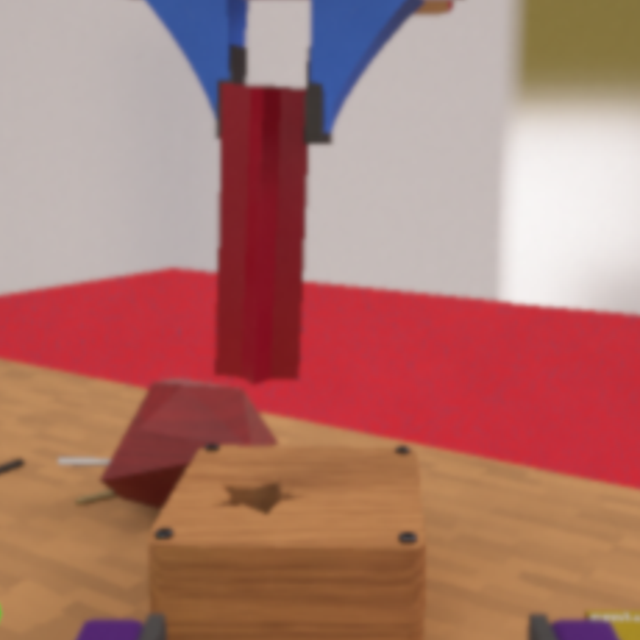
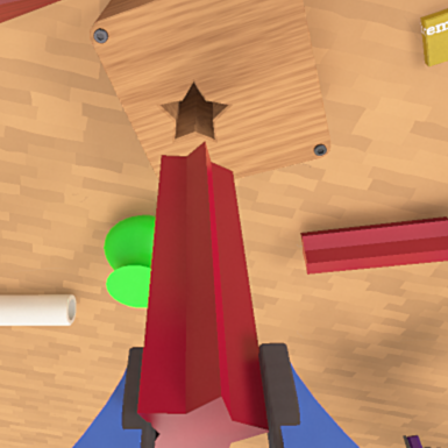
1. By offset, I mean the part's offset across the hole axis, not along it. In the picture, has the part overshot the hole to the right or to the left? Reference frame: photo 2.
It has overshot to the right.
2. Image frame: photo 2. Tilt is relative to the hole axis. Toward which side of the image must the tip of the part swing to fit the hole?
Right
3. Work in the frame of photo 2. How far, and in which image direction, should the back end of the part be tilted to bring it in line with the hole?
3° to the left
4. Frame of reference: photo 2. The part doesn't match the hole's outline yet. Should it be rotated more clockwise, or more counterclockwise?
It should be rotated more counterclockwise.
